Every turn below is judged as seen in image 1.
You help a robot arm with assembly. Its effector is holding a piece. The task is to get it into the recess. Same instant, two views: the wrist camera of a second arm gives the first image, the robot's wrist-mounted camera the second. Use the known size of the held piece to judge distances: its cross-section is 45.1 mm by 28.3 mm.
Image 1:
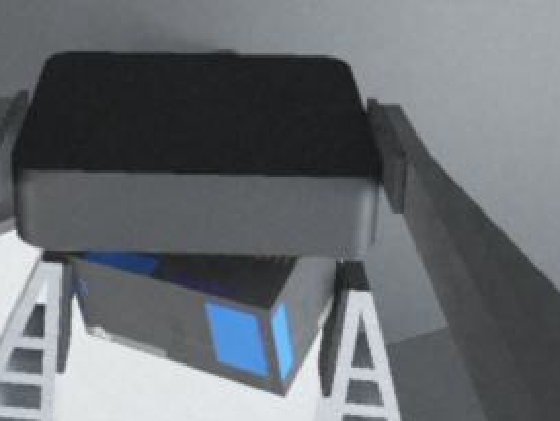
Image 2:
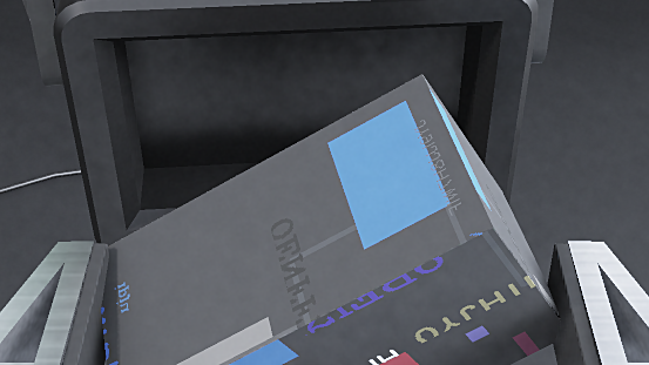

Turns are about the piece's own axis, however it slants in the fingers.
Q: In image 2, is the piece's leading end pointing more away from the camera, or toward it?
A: Away
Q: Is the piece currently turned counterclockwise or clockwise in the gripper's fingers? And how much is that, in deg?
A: 27° clockwise
